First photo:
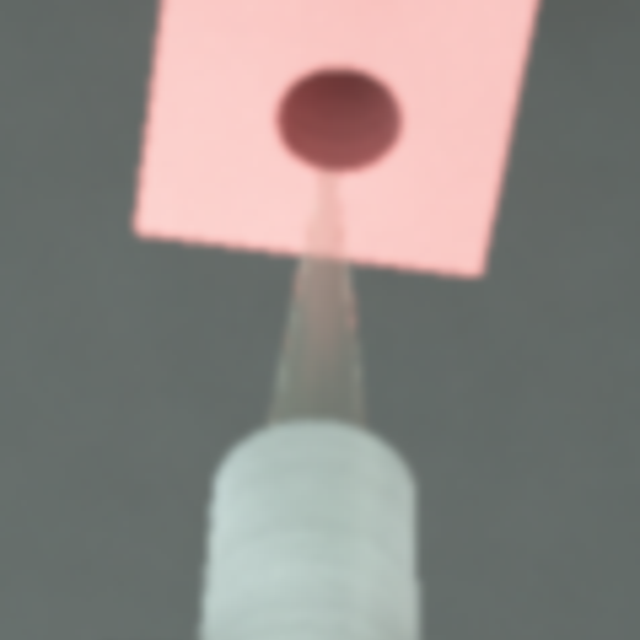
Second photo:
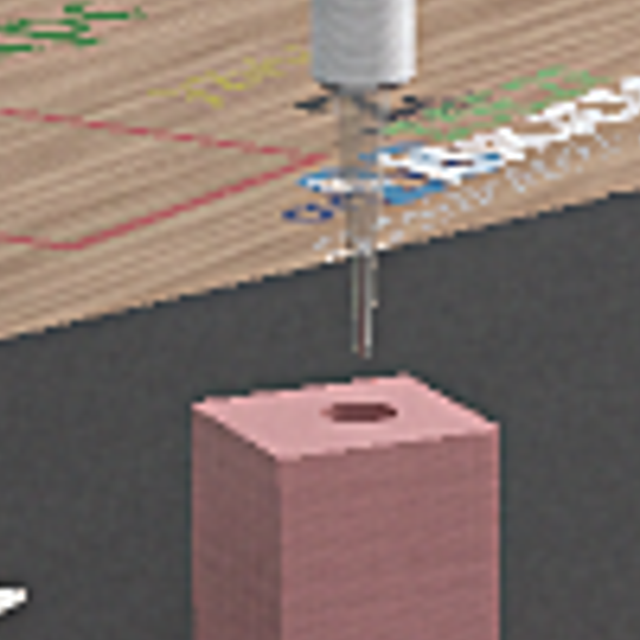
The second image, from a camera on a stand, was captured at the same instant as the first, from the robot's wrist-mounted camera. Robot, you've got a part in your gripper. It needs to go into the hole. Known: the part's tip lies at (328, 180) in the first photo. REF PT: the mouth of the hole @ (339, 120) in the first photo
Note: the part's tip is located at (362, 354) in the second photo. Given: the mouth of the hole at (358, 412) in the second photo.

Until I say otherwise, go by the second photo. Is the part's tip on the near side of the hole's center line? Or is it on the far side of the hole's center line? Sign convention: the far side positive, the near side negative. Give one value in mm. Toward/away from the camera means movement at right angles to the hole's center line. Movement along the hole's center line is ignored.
-0.3
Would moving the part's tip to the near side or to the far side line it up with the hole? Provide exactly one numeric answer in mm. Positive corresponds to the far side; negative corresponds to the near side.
0.3
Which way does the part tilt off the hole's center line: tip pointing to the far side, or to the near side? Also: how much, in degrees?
0.0°
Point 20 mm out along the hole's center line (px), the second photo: (356, 236)
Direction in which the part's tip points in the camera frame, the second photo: [0.01, 0.96, 0.29]
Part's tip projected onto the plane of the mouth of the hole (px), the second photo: (363, 413)
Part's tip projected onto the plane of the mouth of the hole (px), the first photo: (330, 124)
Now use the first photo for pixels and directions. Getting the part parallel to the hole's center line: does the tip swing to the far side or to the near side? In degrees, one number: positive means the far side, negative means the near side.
0.0
